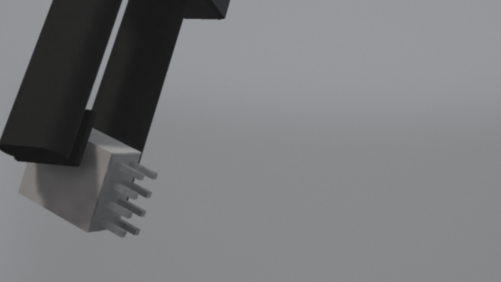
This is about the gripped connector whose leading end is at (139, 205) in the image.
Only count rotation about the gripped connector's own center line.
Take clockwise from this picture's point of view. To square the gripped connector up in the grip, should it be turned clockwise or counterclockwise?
Clockwise
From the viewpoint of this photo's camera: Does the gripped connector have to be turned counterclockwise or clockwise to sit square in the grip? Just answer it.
Clockwise
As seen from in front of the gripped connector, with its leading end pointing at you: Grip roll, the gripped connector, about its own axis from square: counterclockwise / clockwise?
Counterclockwise
